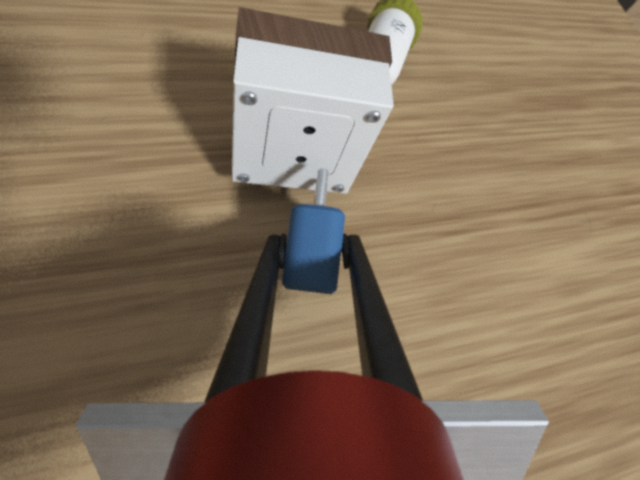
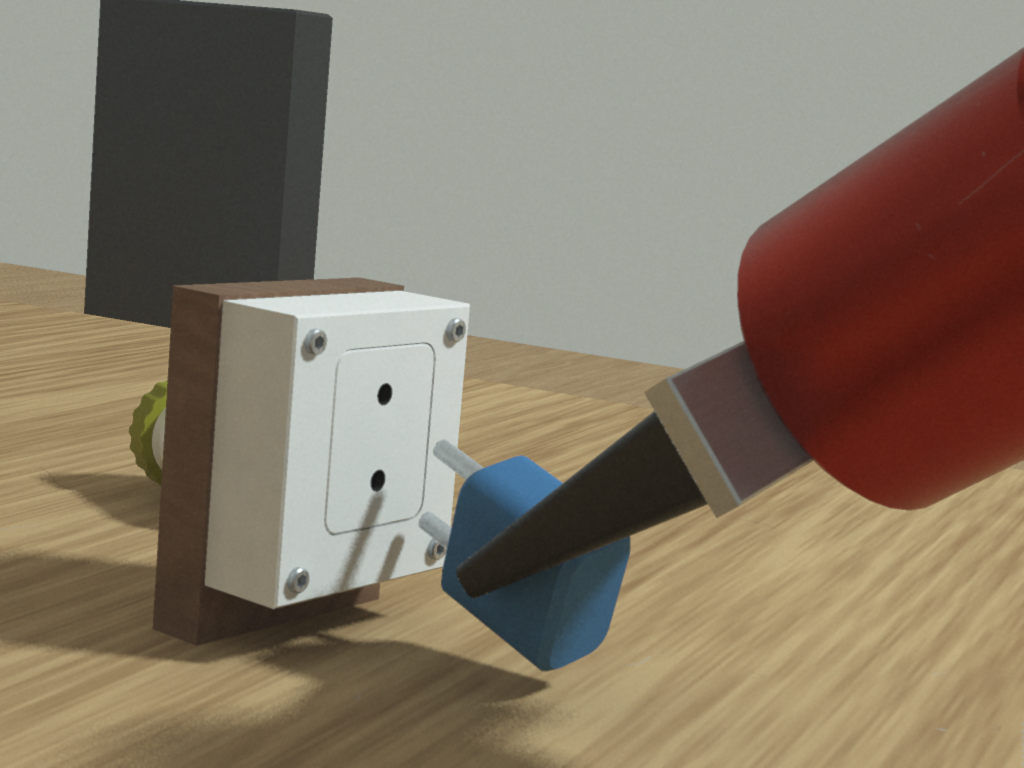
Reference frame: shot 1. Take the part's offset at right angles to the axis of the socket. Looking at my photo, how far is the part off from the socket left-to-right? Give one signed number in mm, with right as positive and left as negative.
+7.6 mm
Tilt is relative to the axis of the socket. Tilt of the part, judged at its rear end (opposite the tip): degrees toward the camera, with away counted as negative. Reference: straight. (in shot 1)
-17.4°
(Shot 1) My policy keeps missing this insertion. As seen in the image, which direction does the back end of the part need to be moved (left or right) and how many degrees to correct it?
Right, 6.9 degrees
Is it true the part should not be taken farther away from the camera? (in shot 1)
Yes
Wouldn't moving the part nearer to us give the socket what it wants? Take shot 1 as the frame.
Yes
